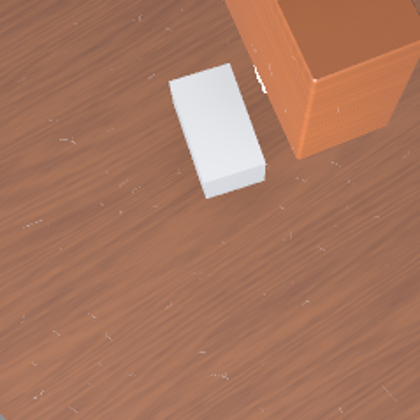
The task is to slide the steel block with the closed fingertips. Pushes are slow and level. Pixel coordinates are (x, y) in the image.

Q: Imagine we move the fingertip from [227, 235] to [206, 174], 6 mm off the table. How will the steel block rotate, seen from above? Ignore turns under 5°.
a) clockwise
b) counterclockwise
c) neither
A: a
